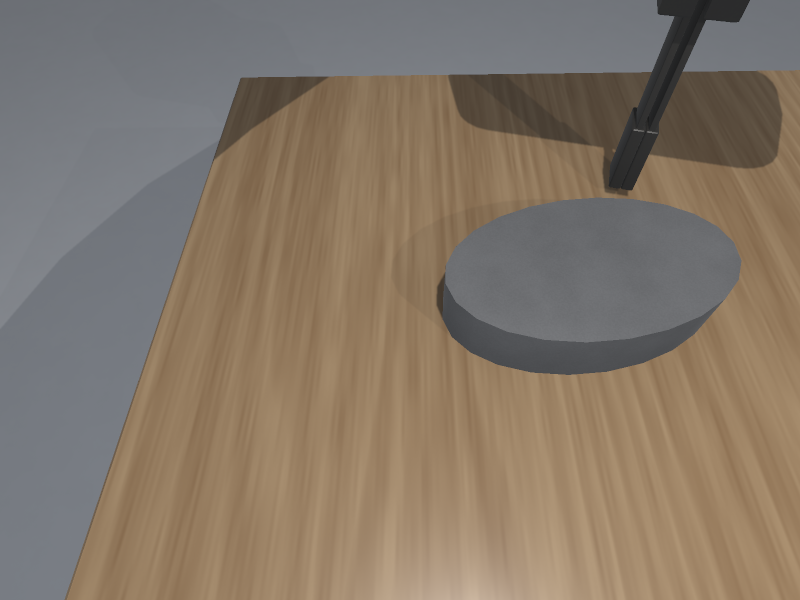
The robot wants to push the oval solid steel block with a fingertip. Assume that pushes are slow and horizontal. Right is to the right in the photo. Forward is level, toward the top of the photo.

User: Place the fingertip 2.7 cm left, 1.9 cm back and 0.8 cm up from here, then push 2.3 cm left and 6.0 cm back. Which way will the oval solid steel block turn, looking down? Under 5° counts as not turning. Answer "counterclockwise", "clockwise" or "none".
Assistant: counterclockwise
